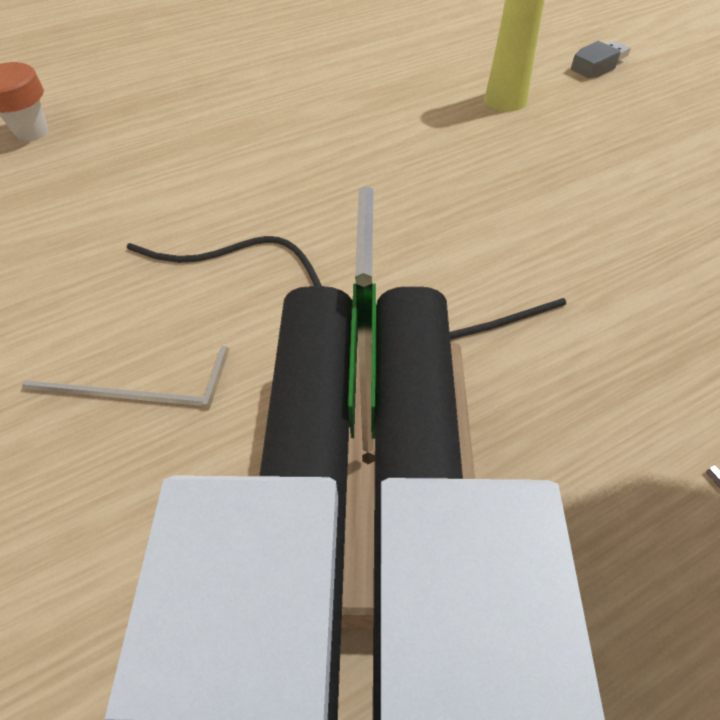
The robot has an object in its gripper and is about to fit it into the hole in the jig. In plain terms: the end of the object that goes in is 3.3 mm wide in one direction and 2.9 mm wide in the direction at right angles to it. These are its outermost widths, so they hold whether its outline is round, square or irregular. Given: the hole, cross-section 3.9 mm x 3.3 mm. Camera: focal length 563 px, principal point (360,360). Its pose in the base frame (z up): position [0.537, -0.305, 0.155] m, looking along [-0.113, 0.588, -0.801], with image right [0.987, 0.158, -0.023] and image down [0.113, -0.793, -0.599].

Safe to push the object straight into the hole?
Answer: Yes. It's lined up and straight, so push it straight in.

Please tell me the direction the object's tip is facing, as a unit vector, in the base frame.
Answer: [0.00, 0.00, -1.00]
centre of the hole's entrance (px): (368,458)
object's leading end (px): (368,447)
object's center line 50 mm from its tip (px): (365,322)
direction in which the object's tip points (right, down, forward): [0.02, 0.60, 0.80]
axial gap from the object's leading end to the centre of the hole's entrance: 6.1 mm
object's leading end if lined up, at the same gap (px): (368,447)
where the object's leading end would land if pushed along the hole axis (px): (368,458)
